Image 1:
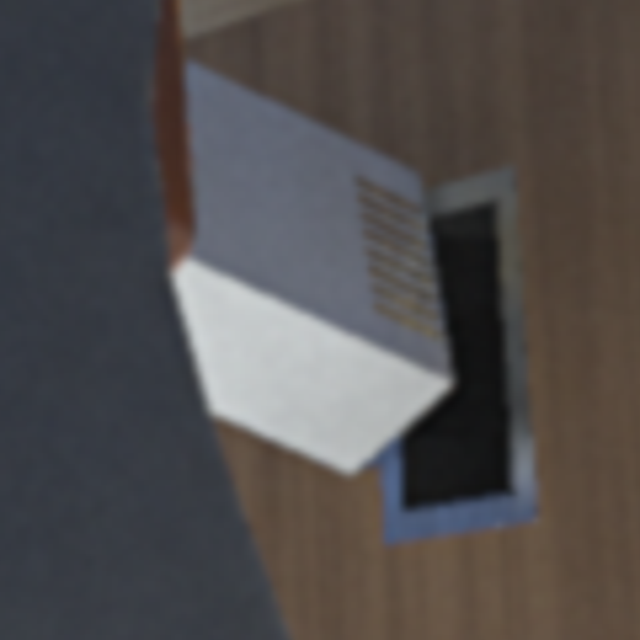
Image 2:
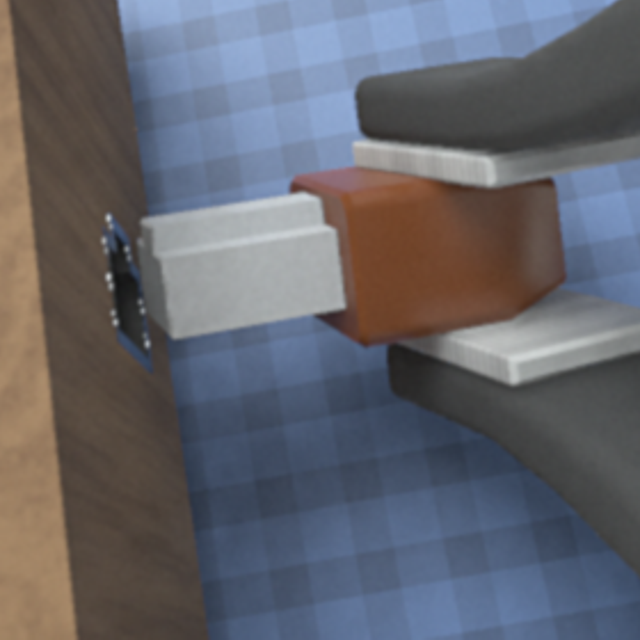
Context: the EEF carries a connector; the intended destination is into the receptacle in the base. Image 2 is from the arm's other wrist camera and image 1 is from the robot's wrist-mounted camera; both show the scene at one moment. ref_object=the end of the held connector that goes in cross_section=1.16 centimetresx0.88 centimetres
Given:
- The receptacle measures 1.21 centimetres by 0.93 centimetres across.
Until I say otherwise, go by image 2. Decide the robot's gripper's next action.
Tilt the connector's rear end 18° towards the camera, pivoting on its tip. Roll it 27° clockwise, as seen from its rear end. Shift the connector 1.0 mm down in the image and 1.8 mm towards the camera. Then slide it straight in.
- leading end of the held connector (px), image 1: (390, 322)
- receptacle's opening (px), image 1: (450, 356)
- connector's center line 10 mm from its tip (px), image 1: (199, 232)
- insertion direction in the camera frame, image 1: [0.81, 0.19, 0.55]
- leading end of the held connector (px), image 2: (153, 287)
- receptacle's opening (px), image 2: (128, 304)
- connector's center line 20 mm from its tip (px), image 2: (376, 248)
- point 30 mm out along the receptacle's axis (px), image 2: (486, 233)
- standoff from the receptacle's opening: 2.0 mm
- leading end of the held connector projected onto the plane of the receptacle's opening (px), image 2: (130, 291)
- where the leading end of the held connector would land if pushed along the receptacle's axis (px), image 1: (425, 326)
